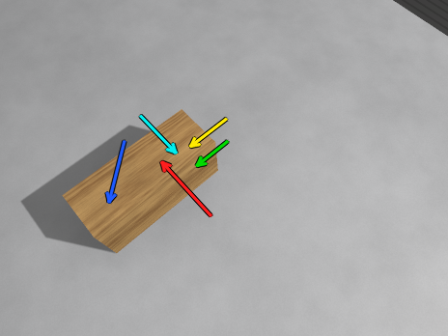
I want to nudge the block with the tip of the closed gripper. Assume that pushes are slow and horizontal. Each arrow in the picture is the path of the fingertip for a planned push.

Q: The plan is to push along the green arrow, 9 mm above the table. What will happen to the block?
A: It slides along with almost no turn.
